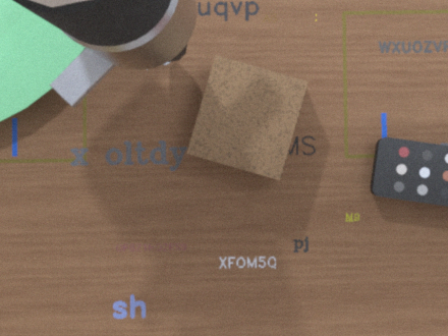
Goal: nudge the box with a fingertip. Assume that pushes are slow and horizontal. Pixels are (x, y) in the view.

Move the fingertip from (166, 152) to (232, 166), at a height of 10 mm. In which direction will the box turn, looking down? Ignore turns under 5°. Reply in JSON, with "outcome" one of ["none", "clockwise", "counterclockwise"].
{"outcome": "counterclockwise"}
